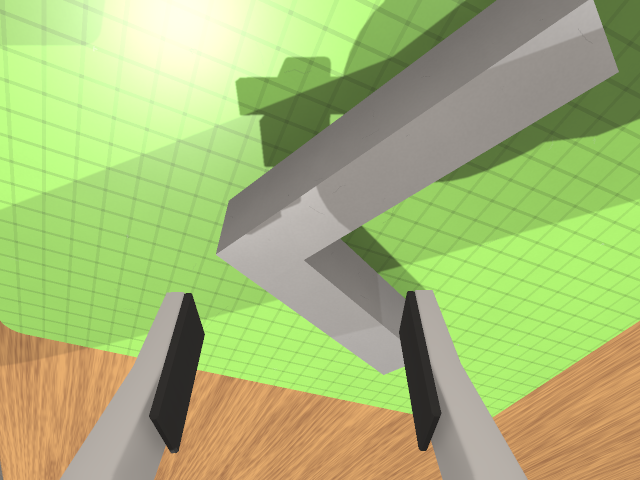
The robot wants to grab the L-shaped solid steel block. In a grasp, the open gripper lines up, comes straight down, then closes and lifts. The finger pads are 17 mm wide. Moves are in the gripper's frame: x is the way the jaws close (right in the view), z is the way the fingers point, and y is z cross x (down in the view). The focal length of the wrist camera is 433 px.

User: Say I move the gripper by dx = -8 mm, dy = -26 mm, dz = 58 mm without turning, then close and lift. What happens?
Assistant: A finger hits the L-shaped solid steel block on the way in.
